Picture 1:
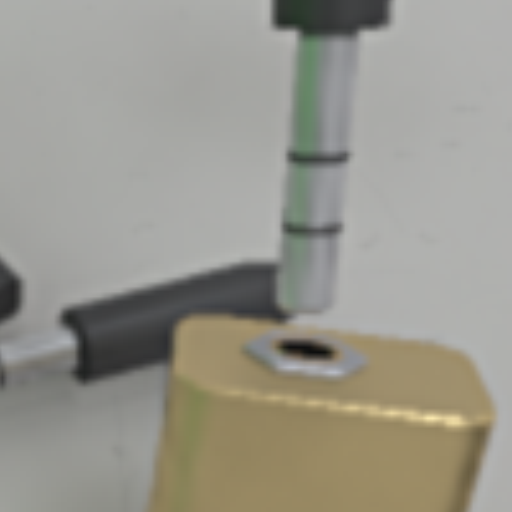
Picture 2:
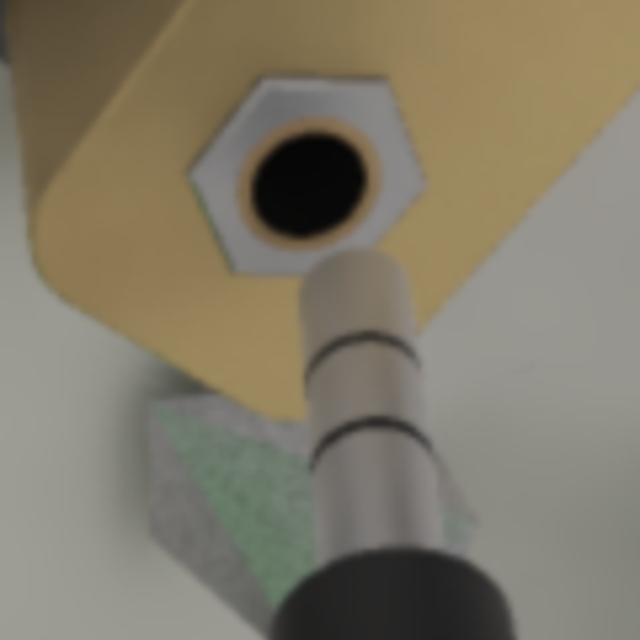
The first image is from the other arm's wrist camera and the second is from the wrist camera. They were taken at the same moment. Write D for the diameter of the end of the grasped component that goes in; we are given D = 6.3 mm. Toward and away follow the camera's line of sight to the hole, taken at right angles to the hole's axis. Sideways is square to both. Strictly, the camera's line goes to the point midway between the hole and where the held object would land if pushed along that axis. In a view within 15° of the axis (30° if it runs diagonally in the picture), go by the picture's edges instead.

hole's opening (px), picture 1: (306, 349)
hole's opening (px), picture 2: (308, 185)
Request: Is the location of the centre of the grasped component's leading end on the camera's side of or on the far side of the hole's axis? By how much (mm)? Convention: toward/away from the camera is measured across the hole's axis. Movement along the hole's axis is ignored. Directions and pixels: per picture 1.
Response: 4 mm to the camera's side
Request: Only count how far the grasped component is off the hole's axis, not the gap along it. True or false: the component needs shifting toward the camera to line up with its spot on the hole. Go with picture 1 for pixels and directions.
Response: False
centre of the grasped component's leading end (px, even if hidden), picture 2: (353, 286)
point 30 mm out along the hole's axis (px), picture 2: (396, 477)
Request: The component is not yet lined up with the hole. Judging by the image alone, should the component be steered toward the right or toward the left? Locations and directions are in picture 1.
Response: Toward the right
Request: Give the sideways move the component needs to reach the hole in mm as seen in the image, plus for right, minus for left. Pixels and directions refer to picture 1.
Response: +1 mm
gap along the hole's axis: 6 mm
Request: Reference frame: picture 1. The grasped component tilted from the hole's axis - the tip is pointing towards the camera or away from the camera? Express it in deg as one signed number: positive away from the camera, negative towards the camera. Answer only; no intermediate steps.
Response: -1
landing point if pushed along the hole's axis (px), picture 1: (293, 358)
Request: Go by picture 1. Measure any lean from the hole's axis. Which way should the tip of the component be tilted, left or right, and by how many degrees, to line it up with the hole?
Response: Left, 7 degrees
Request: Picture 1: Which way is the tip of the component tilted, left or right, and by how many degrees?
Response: Right, 7 degrees
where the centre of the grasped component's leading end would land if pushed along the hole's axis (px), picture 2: (337, 236)
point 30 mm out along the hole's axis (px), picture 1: (364, 82)
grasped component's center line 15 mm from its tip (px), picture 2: (369, 447)
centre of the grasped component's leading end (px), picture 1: (304, 309)
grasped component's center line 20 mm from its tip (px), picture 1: (320, 125)
